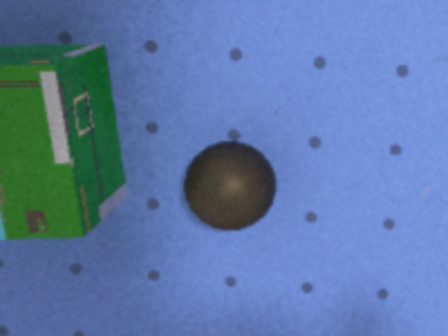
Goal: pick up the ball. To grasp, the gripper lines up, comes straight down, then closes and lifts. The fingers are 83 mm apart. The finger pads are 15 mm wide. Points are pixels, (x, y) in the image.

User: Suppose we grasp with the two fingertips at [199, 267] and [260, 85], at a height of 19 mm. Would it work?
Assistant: Yes.
